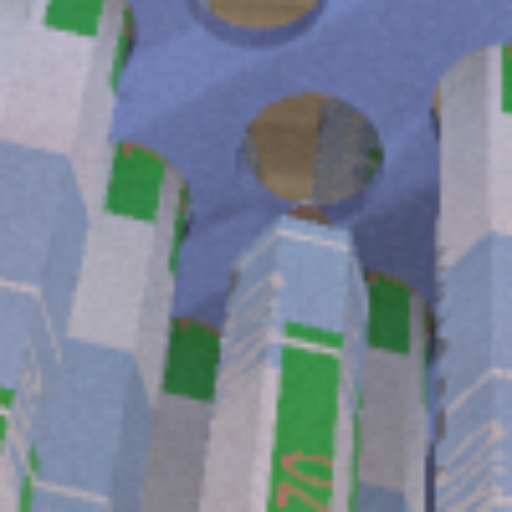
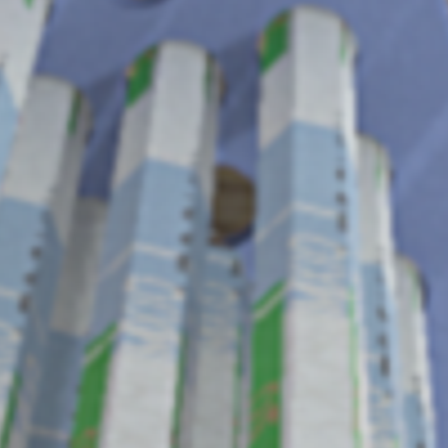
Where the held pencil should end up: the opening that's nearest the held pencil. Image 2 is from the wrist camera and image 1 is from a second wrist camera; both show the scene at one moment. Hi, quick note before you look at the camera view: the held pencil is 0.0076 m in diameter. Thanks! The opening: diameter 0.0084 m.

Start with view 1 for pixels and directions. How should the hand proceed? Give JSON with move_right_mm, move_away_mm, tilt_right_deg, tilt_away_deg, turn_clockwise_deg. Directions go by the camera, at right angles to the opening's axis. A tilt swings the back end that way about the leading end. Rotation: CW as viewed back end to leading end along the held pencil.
{"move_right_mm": 0.0, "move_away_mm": -0.1, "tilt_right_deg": 0, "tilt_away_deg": 0, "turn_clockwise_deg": 0}
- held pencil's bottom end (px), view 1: (307, 204)
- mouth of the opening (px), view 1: (311, 160)
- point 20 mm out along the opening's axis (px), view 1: (298, 314)
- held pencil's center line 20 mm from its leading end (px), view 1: (292, 366)
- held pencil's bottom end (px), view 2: (211, 235)
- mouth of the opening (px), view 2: (213, 208)
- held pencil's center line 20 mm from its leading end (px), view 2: (203, 344)
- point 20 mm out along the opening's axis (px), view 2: (205, 312)
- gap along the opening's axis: 5.8 mm
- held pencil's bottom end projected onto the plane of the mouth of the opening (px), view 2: (213, 206)
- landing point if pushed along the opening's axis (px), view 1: (311, 163)
